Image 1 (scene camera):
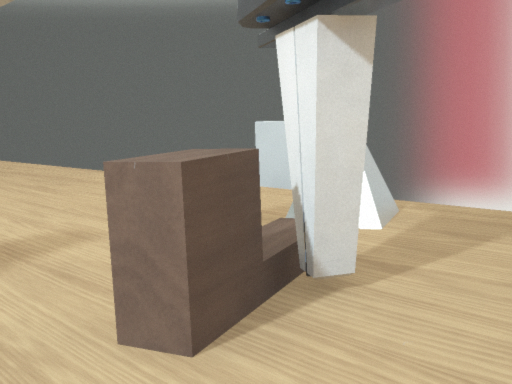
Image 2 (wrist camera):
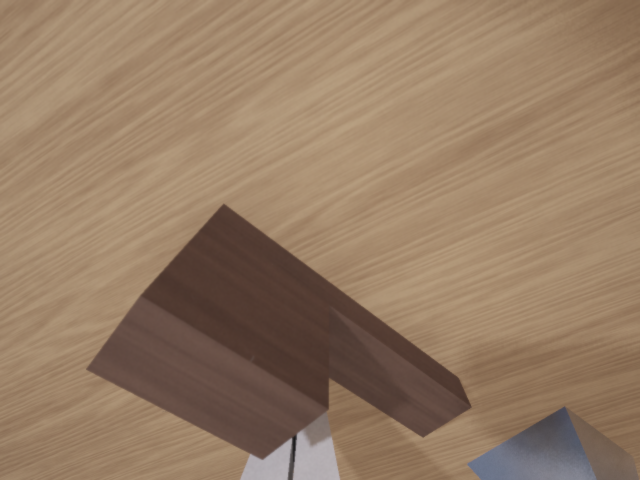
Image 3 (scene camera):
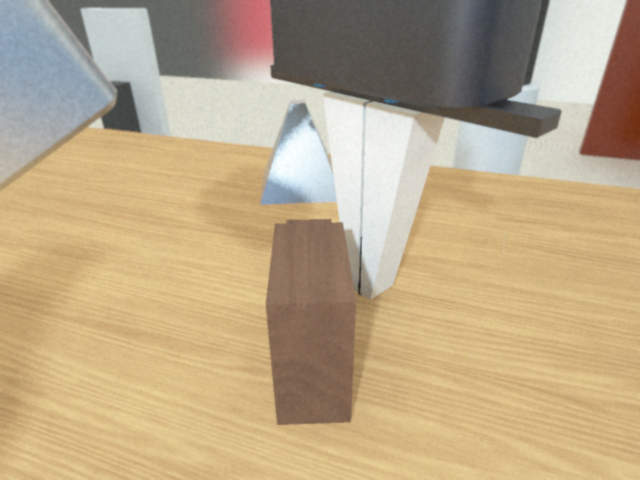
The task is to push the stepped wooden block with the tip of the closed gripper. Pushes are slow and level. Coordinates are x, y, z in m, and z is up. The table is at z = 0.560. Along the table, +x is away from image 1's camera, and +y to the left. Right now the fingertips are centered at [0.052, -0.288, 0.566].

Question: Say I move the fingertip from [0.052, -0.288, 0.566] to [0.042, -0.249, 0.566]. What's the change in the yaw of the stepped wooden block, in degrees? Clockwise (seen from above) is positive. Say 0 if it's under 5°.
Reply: -28
